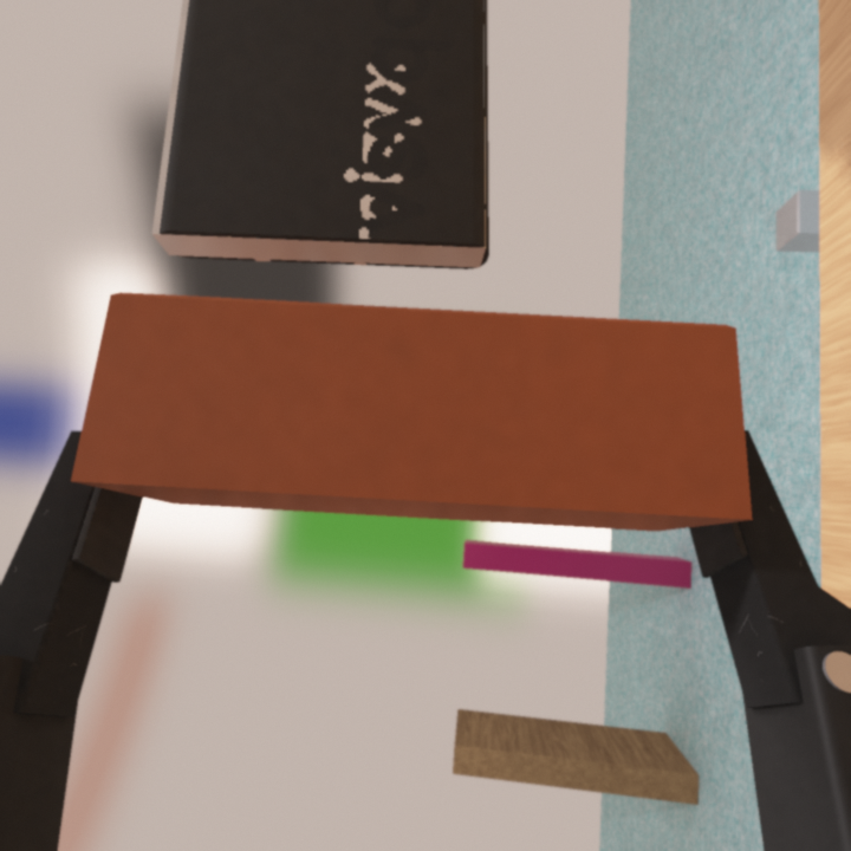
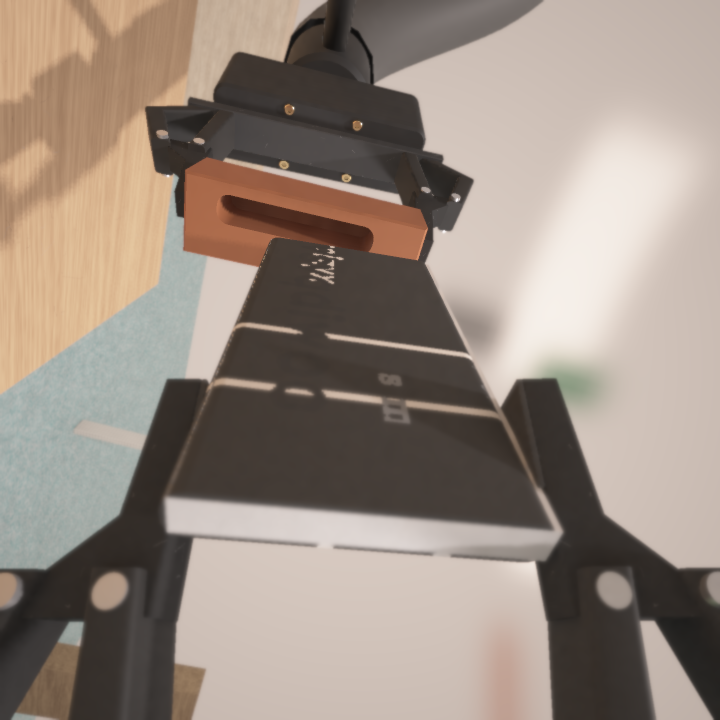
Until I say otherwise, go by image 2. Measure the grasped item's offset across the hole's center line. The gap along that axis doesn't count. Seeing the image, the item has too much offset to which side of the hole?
The right
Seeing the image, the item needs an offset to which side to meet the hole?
The left
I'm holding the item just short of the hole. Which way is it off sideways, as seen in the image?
Right.
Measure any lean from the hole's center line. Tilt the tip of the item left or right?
Right
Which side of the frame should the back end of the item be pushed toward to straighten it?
Left
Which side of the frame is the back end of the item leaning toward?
Right
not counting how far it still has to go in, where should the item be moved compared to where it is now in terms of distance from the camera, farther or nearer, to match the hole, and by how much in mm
nearer, 2.4 mm
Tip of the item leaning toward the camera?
No
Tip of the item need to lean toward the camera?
Yes
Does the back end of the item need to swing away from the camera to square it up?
Yes
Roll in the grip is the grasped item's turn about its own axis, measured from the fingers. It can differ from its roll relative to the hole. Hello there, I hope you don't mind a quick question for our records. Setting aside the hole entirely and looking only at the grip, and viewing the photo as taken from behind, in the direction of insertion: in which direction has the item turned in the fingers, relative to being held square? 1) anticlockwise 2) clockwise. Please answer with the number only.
2
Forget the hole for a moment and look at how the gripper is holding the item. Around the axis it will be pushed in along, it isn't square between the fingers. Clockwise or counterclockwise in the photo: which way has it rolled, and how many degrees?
clockwise, 10 degrees
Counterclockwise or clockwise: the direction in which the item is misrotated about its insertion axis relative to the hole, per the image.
counterclockwise
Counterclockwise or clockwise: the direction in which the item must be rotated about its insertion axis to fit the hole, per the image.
clockwise
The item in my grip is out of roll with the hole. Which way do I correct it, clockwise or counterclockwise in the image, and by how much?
Clockwise, by 3°.
